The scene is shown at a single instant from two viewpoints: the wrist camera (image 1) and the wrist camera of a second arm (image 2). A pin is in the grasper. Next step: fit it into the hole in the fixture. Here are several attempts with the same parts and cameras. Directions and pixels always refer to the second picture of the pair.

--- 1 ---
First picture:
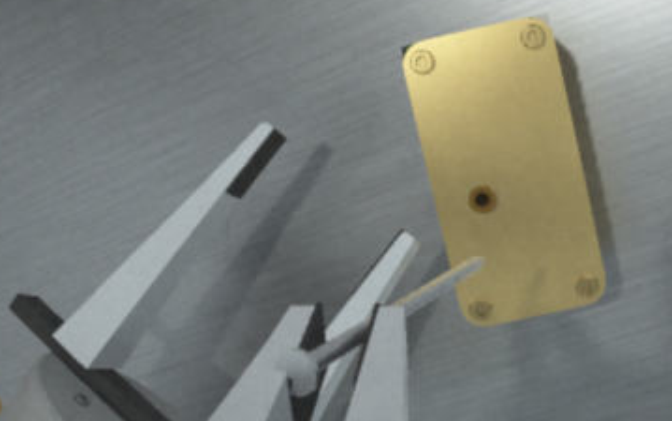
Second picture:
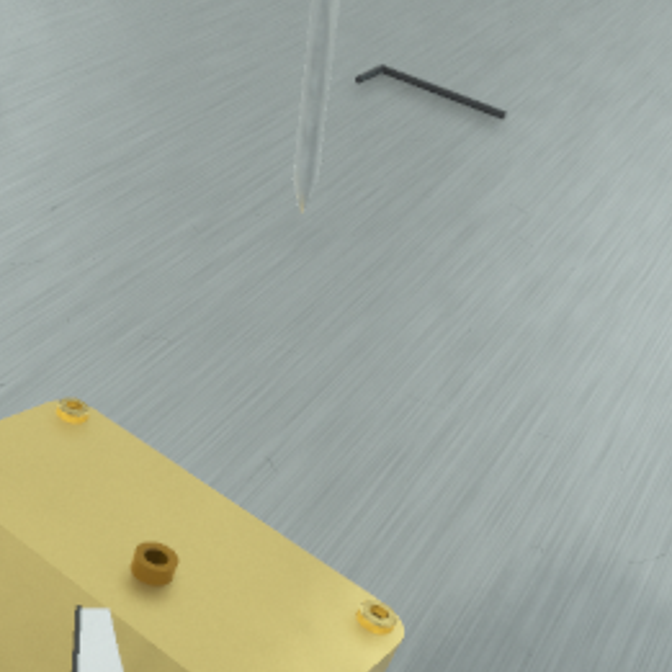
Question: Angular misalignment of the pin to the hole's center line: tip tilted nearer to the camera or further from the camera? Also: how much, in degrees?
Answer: further, 14 deg

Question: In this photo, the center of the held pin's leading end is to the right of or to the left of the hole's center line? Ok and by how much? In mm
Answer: right, 4.3 mm

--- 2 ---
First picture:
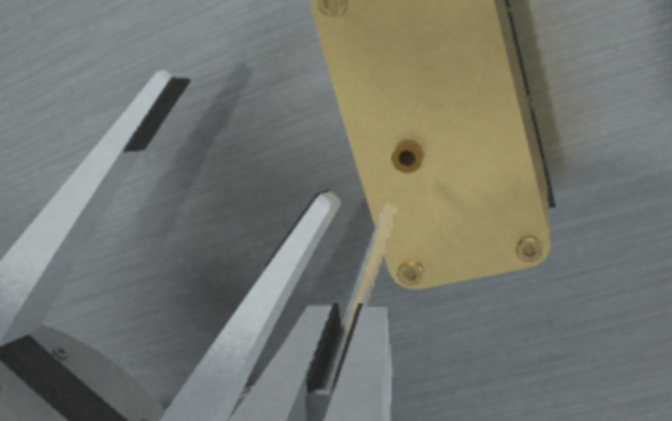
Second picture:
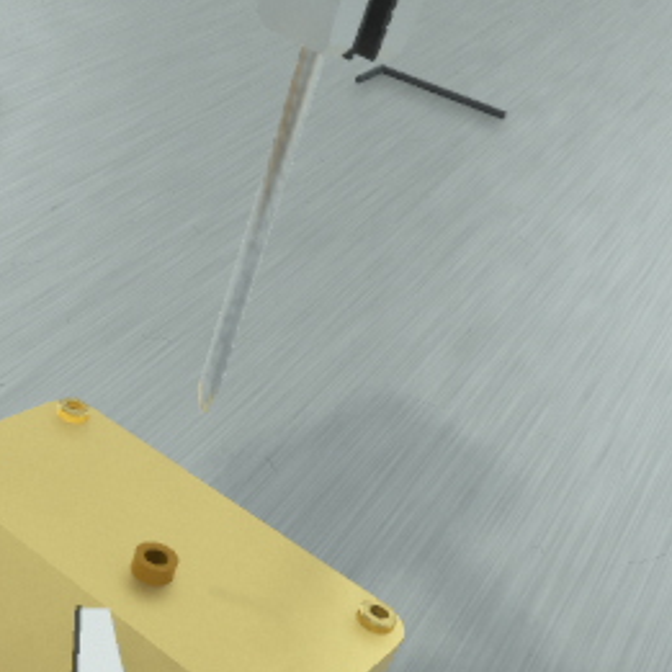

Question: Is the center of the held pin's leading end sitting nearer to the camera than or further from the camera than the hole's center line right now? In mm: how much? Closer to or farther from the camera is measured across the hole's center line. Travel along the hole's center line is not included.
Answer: further, 0.3 mm

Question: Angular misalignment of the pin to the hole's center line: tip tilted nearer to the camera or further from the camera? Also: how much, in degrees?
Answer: 0 deg

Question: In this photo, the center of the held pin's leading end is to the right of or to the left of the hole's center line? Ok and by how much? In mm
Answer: left, 0.2 mm

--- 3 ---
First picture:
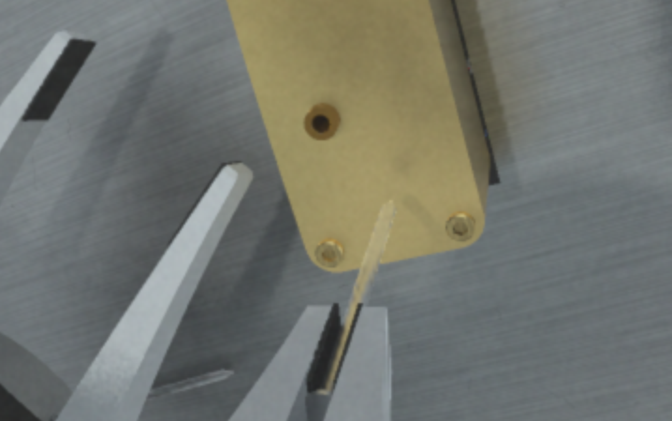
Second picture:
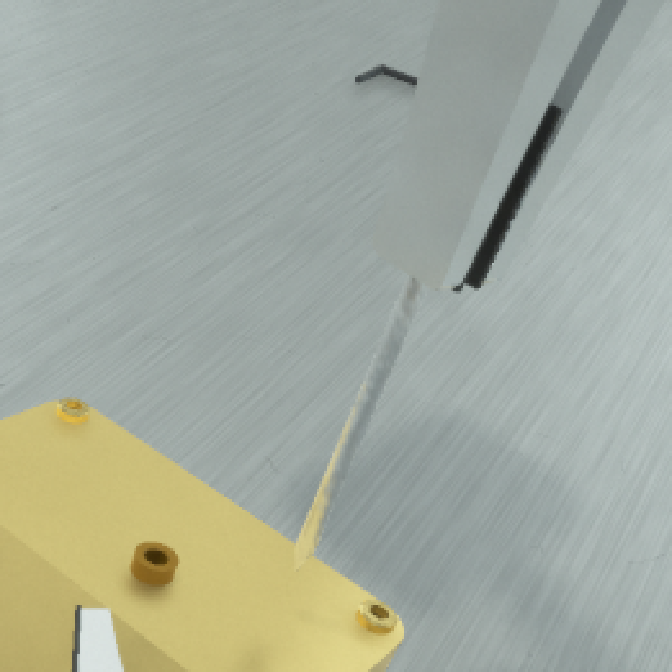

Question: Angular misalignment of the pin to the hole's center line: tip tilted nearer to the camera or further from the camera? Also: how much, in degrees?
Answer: 0 deg

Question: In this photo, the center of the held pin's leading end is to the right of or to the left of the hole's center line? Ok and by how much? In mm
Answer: right, 21.5 mm
